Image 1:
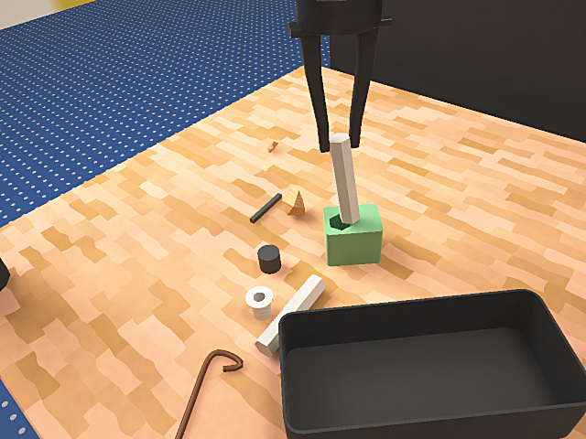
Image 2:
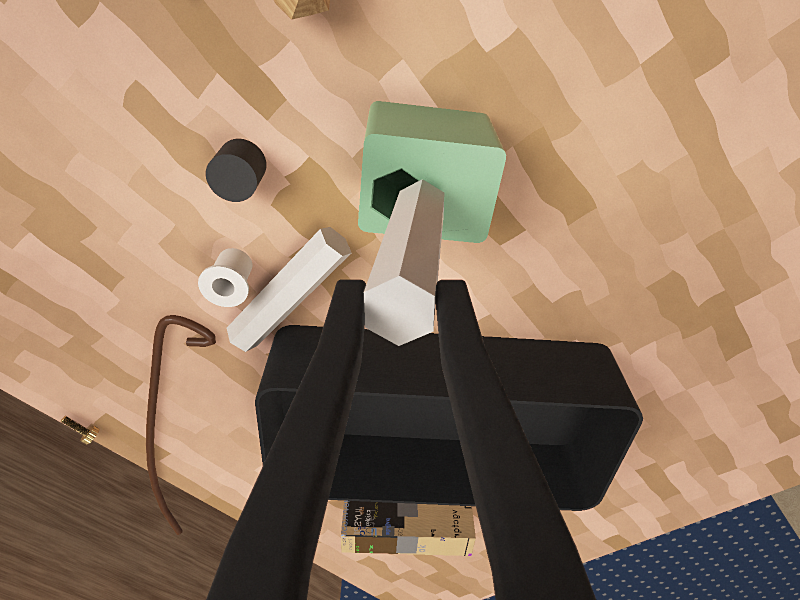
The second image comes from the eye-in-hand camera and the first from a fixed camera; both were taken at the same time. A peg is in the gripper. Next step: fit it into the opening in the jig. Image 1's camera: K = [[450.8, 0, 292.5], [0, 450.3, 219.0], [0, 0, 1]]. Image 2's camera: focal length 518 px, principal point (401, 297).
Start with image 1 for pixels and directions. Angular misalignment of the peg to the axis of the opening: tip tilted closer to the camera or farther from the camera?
Closer
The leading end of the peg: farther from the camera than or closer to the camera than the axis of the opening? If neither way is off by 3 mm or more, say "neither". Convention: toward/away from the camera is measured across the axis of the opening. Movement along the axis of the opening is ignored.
neither
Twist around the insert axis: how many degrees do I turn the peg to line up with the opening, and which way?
6°, clockwise
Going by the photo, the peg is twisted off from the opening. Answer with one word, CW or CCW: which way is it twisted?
CCW
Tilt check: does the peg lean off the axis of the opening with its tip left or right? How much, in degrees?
Right, 7°
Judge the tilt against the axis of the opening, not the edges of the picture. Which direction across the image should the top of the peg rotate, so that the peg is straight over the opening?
Right
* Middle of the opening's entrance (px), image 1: (340, 221)
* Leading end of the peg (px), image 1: (350, 218)
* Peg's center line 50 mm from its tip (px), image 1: (344, 181)
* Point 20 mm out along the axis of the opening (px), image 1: (340, 208)
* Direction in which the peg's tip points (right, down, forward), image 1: [0.19, 0.80, 0.57]
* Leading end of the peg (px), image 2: (421, 204)
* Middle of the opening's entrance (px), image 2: (398, 197)
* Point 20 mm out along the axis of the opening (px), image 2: (398, 216)
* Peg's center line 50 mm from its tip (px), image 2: (413, 244)
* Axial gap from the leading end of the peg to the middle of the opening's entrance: 5.0 mm
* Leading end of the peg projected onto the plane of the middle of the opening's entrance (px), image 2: (421, 199)
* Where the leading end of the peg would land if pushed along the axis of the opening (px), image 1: (350, 221)
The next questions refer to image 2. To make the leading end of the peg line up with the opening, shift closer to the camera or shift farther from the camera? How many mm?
Closer, 1.8 mm
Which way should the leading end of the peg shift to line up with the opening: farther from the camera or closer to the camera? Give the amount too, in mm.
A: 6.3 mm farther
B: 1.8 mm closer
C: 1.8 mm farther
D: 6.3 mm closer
B
